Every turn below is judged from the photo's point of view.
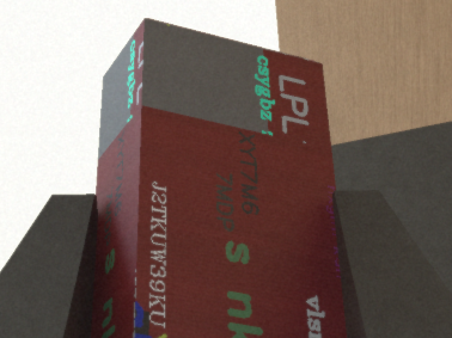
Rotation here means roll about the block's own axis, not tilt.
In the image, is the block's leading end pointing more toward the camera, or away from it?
Away

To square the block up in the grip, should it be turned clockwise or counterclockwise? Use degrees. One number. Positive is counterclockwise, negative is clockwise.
27

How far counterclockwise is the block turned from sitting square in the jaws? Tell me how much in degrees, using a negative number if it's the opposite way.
-27
